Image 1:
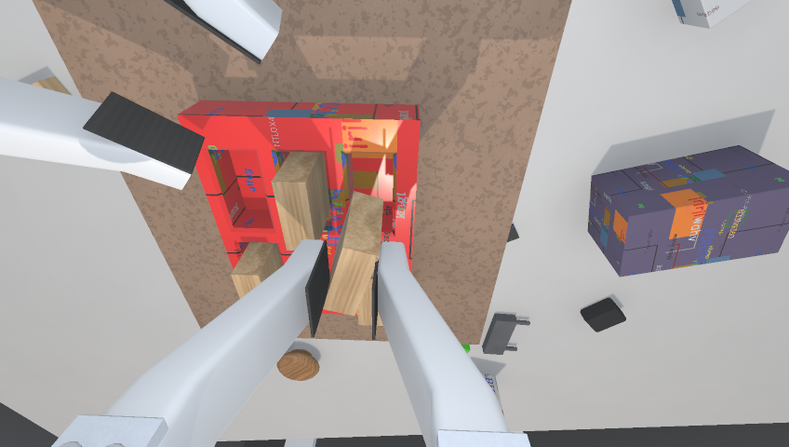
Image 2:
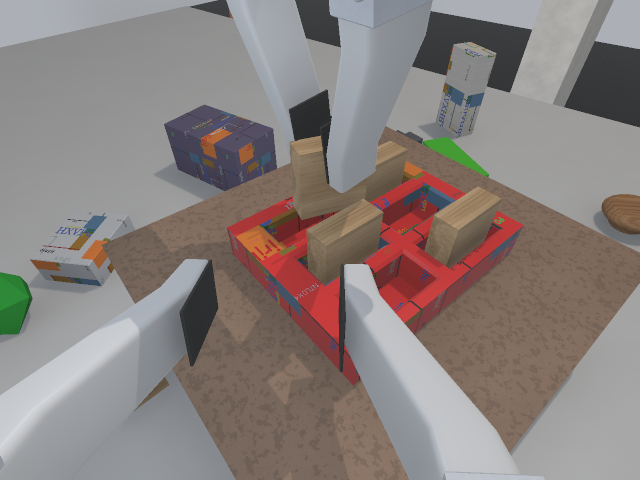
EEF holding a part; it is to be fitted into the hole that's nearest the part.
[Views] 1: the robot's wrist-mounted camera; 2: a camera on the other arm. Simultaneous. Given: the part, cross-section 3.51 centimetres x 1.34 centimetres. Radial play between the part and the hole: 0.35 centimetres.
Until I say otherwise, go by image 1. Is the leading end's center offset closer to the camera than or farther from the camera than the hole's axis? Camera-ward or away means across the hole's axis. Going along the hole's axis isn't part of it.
farther
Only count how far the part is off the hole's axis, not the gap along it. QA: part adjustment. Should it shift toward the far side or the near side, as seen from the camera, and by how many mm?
Near side, 11.7 mm
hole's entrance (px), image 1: (370, 197)
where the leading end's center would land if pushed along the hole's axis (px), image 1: (360, 216)
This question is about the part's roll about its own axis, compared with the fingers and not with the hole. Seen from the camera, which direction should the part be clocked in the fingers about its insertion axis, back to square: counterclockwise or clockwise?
counterclockwise
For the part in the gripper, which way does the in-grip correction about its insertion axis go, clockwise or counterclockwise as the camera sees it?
counterclockwise
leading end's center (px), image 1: (358, 225)
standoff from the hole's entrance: 6.9 mm
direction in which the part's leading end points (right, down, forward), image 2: [0.00, 0.74, 0.68]
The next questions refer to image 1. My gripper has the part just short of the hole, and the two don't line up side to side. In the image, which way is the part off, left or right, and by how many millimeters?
Left, 3.2 mm
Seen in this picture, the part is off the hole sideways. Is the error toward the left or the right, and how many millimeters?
Toward the left, 3.2 mm
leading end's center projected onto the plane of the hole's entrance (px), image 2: (328, 214)
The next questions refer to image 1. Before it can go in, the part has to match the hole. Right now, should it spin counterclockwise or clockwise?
counterclockwise
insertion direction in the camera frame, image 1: [0.03, -0.59, 0.81]
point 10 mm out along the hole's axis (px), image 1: (368, 209)
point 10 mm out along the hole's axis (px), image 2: (306, 203)
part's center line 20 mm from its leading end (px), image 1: (353, 254)
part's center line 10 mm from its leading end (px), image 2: (329, 189)
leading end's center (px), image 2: (328, 204)
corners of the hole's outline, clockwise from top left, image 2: (262, 225), (324, 194), (348, 211), (285, 246)
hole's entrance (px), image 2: (306, 218)
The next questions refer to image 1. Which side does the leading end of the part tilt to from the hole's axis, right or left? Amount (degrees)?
1° left
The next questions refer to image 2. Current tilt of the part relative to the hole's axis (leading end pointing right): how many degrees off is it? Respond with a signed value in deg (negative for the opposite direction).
0
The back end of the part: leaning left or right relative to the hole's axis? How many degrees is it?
0°
